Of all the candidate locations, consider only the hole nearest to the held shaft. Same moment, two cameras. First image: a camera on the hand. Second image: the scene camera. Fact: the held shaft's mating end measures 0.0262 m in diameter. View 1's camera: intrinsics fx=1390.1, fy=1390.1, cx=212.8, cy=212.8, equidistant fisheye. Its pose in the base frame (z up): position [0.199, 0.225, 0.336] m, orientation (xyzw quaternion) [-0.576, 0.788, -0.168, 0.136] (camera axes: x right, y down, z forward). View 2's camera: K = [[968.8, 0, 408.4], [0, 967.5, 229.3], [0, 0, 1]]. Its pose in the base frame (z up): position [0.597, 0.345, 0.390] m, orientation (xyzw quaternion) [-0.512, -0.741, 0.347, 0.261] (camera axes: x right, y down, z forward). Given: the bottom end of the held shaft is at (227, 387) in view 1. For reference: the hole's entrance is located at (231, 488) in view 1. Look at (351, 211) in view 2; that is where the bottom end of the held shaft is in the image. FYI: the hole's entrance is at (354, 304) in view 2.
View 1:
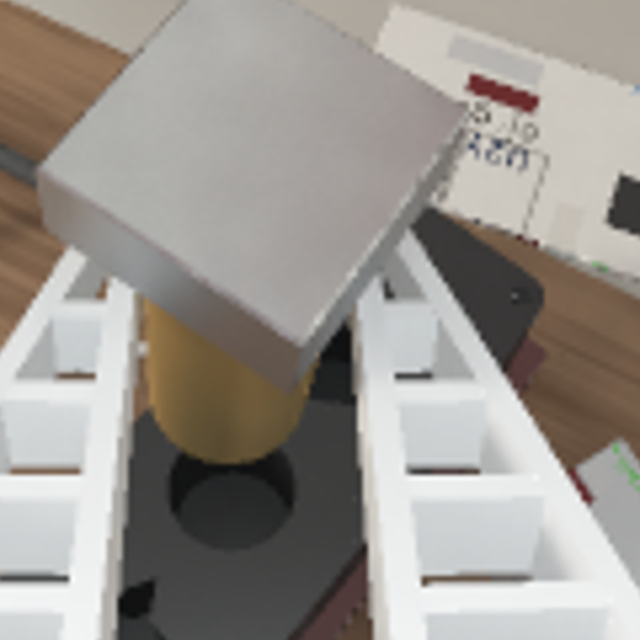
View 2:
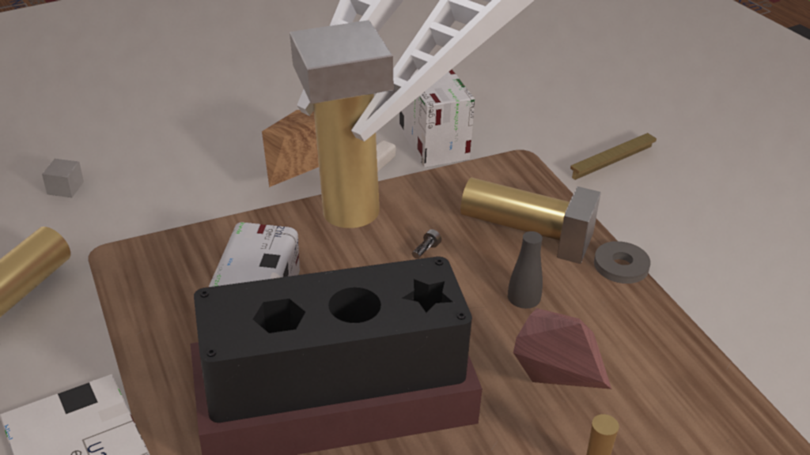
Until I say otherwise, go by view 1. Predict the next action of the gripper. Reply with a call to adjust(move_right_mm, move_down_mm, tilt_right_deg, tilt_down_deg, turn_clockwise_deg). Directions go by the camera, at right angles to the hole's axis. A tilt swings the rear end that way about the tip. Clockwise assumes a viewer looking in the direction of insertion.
adjust(0.1, 2.3, -3, 1, 0)
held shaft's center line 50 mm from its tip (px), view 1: (242, 267)
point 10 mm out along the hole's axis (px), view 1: (231, 476)
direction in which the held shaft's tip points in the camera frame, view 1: [-0.03, 0.44, 0.90]
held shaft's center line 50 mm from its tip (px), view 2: (345, 118)
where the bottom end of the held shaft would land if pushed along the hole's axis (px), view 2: (352, 307)
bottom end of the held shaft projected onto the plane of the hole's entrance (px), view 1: (230, 477)
